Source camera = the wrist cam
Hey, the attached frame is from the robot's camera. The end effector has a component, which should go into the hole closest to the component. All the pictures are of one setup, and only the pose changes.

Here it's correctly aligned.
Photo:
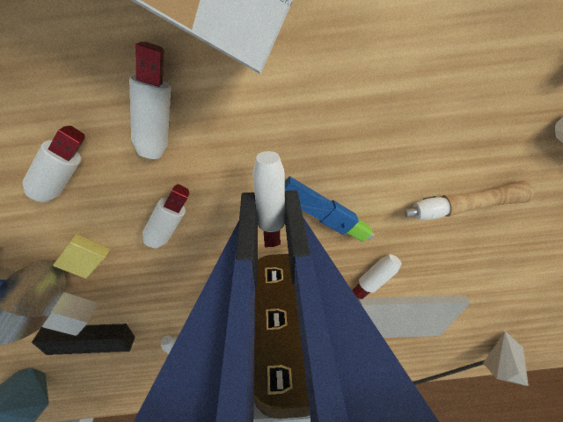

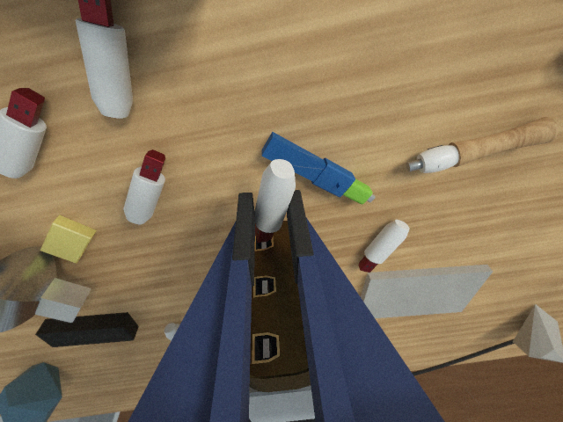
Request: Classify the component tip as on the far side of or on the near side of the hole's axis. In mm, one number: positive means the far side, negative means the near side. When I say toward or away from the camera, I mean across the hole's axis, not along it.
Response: +1.4
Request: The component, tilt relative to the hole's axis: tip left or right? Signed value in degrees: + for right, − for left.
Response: -15
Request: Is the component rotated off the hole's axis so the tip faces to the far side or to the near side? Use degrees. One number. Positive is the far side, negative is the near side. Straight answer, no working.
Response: +15

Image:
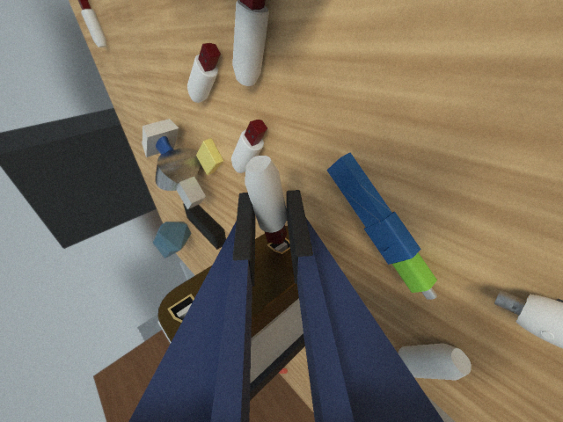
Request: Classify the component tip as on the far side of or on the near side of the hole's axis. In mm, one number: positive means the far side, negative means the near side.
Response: +1.3
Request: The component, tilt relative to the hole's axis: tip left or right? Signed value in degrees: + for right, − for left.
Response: +8
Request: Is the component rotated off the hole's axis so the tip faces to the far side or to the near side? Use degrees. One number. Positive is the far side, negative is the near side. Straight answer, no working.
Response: +7

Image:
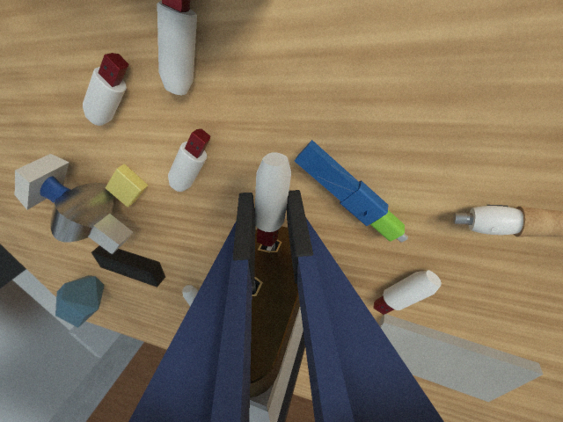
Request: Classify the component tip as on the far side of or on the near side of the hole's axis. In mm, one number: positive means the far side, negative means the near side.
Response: -0.8
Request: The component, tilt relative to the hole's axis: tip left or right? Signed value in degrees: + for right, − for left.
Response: -6
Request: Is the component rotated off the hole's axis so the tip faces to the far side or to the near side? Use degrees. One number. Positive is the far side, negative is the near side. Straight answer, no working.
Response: +2

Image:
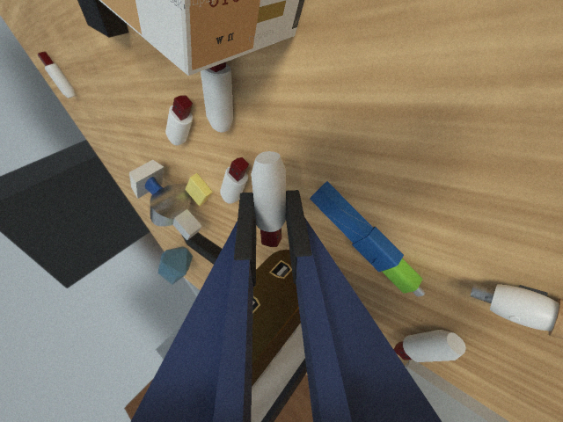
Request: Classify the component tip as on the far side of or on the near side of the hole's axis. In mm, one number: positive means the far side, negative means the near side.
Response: -0.8
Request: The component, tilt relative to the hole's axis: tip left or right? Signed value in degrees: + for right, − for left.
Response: -8
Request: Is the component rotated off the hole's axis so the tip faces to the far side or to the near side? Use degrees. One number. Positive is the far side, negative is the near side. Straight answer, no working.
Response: 0

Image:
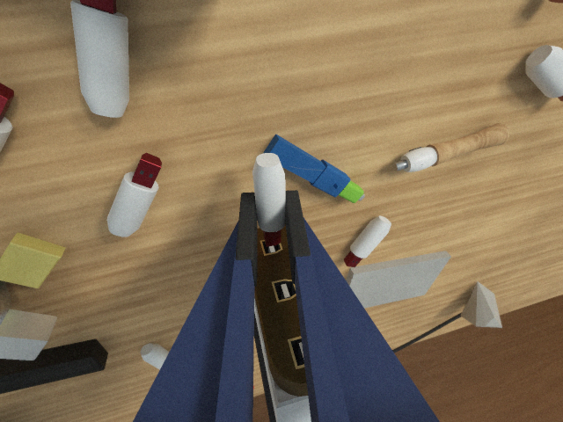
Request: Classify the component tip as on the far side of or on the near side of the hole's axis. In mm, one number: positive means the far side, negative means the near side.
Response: +1.2
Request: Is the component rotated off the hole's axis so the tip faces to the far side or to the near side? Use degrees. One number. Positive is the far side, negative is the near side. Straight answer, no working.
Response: +3

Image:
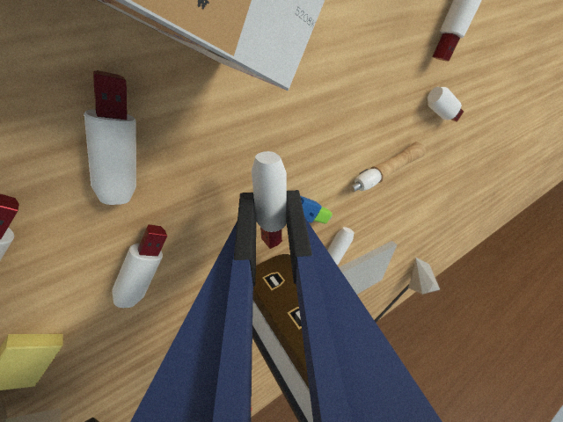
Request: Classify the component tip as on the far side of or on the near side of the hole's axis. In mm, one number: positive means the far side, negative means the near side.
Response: -0.1
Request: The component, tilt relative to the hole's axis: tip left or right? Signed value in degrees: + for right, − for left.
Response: 0
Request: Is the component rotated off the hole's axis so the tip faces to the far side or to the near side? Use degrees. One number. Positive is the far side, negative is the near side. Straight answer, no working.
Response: 0

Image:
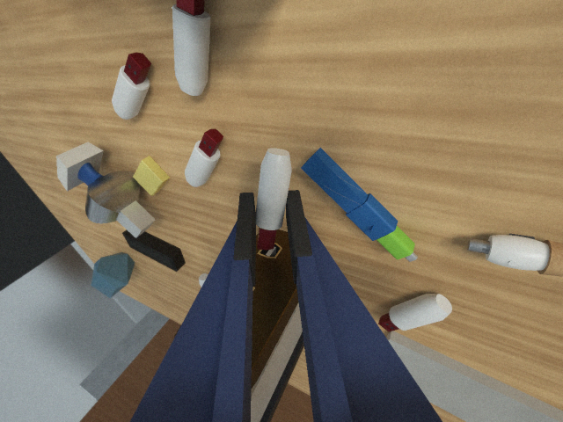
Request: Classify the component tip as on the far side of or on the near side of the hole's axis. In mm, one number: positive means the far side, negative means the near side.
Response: -3.0
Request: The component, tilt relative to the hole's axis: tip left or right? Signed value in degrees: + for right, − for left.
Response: -12
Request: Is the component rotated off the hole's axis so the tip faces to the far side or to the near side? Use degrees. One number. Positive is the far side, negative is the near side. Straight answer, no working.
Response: -12
